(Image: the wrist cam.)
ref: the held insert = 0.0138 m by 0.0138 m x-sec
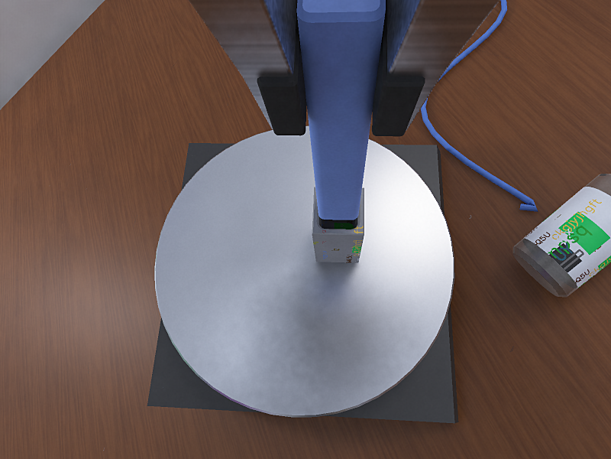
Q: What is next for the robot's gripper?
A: It's lined up and straight, so guide it straight in.
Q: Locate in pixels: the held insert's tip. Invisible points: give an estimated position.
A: (338, 202)
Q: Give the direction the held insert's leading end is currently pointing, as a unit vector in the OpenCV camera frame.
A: [0.07, 0.34, 0.94]
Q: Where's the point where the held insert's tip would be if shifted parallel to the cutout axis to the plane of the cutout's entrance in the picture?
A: (338, 210)
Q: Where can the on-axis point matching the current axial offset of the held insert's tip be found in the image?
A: (338, 202)
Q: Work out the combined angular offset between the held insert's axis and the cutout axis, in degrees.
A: 0
